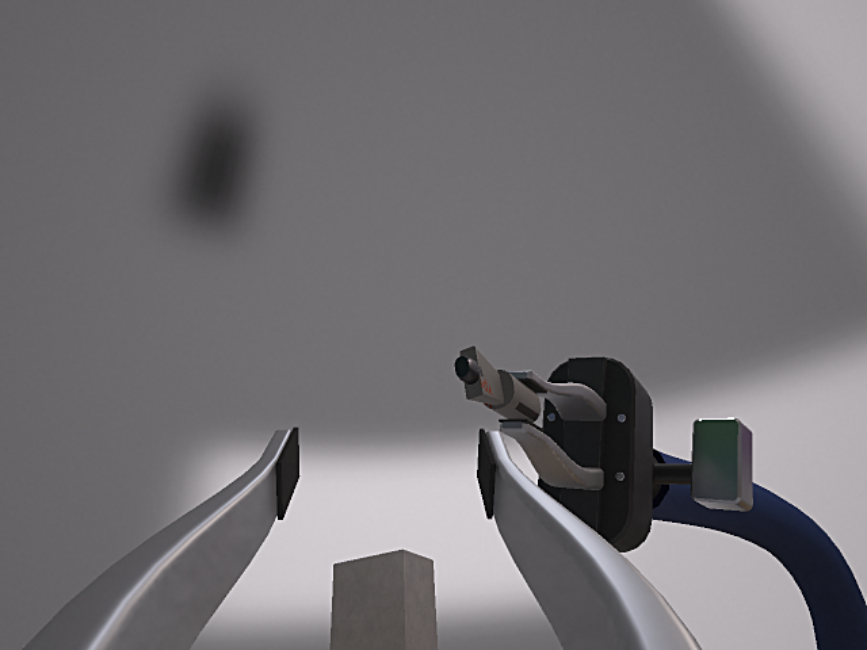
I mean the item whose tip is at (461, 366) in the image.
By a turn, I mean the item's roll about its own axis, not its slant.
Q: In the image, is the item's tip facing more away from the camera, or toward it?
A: toward

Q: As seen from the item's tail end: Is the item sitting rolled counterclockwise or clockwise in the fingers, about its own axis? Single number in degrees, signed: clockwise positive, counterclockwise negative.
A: 17.4

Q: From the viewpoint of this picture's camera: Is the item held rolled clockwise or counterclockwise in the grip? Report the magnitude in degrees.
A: counterclockwise, 17.4 deg
